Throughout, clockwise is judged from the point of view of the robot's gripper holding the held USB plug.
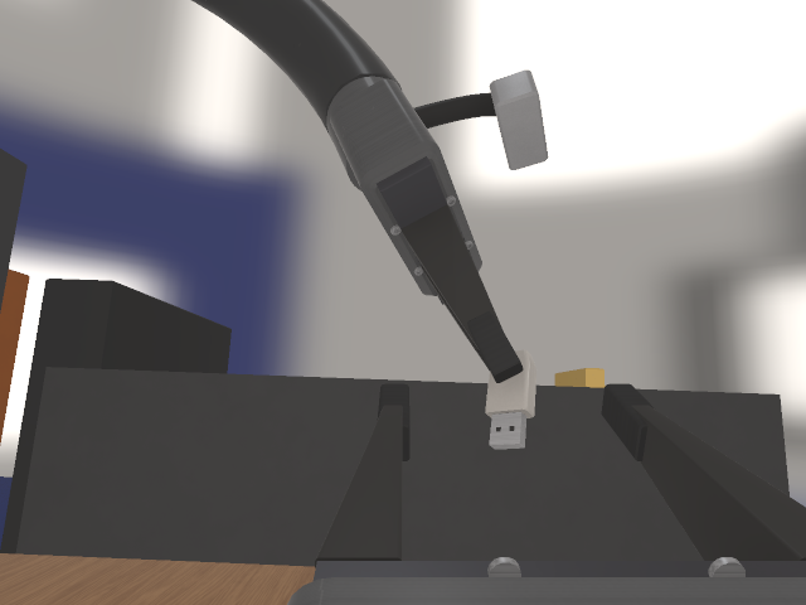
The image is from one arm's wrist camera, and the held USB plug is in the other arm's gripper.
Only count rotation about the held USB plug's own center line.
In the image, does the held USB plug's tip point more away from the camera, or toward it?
toward
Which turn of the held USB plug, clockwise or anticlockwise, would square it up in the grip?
anticlockwise
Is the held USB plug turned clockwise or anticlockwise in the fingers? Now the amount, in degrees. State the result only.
17° clockwise
